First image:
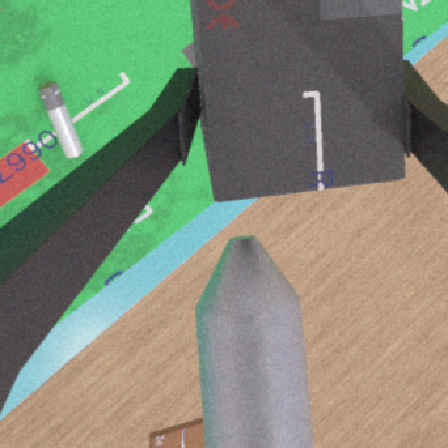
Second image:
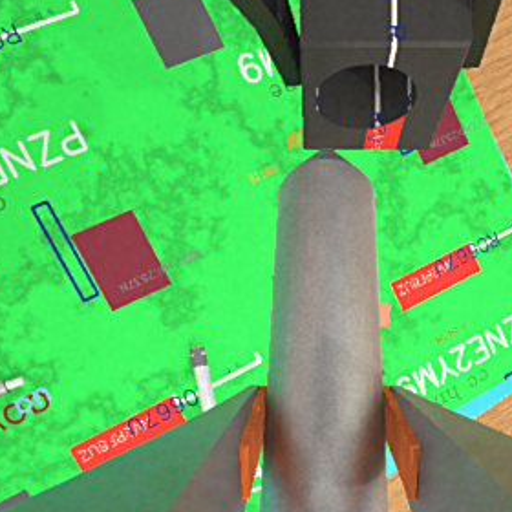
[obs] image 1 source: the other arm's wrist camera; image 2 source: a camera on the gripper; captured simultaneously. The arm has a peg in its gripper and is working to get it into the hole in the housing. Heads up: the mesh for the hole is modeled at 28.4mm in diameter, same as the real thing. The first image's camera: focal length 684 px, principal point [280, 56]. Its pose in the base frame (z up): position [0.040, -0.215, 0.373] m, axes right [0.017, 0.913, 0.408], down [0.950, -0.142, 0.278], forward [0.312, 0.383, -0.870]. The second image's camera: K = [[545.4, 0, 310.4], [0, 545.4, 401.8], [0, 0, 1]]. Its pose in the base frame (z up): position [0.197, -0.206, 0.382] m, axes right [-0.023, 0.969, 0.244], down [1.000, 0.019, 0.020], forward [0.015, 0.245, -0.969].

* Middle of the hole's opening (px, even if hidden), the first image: [281, 158]
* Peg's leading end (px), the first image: [242, 237]
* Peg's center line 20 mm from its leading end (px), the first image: [249, 323]
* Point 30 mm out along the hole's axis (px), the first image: [287, 270]
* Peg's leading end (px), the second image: [326, 158]
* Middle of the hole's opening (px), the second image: [365, 99]
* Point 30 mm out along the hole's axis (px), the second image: [366, 204]
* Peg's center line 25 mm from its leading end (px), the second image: [325, 228]
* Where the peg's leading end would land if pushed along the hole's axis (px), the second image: [326, 94]
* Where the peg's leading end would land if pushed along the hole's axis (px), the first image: [237, 167]

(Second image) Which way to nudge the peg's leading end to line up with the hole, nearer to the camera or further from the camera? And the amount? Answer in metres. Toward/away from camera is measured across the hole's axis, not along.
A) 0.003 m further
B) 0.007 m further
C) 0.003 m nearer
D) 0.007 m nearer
A

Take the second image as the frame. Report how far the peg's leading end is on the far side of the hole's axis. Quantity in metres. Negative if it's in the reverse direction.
-0.003

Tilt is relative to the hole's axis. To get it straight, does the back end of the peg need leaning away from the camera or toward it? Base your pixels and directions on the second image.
Away from the camera

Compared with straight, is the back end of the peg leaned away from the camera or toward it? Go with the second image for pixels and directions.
Toward the camera

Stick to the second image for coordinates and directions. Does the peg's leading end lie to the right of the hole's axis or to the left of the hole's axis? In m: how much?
0.011 m left

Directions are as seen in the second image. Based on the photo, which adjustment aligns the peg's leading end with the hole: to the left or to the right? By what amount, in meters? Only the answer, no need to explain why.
0.011 m right

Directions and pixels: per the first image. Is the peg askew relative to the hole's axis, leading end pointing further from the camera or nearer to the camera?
Further
